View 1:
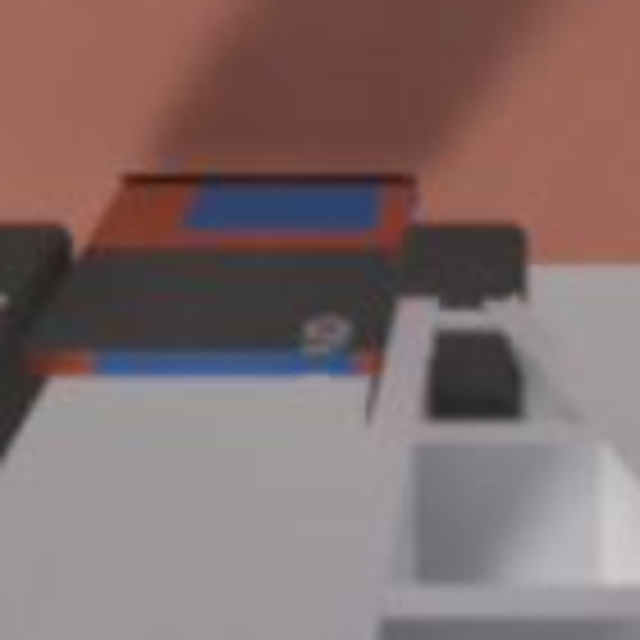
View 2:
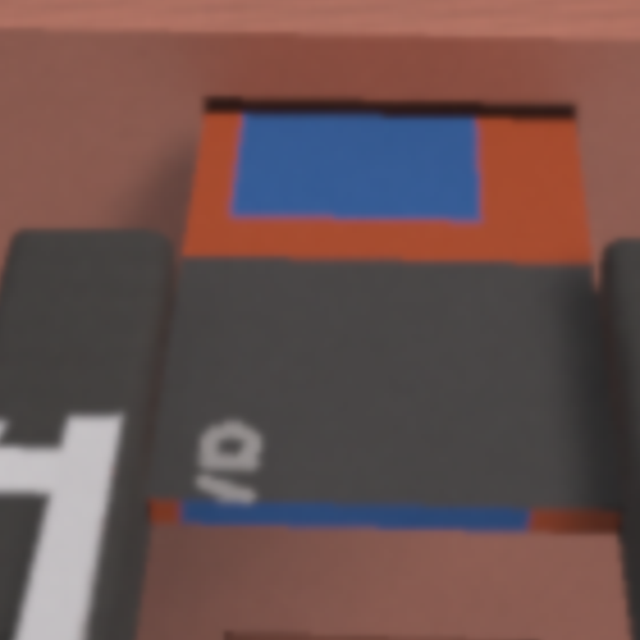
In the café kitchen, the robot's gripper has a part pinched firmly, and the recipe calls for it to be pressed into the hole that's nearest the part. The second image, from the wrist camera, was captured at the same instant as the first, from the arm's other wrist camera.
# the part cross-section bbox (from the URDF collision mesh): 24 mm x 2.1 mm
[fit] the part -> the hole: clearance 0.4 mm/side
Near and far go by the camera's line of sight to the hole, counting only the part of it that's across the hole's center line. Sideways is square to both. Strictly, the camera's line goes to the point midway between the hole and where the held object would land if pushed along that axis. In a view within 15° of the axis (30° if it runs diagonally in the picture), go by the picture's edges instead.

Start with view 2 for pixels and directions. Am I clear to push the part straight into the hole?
Yes. It's lined up and straight, so slide it straight in.
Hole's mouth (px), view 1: [270, 190]
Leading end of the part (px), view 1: [267, 196]
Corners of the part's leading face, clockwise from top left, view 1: [121, 184], [413, 184], [414, 208], [122, 208]
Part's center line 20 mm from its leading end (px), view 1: [230, 292]
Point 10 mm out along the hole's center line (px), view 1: [252, 234]
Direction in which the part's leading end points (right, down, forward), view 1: [0.00, -0.27, 0.96]
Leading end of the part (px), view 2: [389, 129]
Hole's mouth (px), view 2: [389, 117]
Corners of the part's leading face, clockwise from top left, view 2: [204, 112], [575, 119], [573, 145], [206, 138]
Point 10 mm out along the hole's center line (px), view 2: [388, 216]
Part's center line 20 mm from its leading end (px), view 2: [385, 347]
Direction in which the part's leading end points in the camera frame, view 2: [0.04, -0.47, 0.88]
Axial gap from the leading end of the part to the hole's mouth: 0.13 cm
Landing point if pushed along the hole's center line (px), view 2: [389, 116]
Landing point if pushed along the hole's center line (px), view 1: [270, 190]
